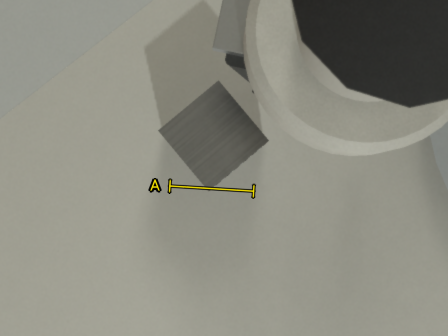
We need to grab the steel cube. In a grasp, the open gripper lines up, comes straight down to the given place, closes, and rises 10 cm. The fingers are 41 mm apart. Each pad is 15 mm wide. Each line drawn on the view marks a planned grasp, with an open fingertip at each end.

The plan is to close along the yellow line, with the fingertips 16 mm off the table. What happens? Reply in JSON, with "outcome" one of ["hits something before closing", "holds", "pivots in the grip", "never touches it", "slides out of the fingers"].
{"outcome": "slides out of the fingers"}
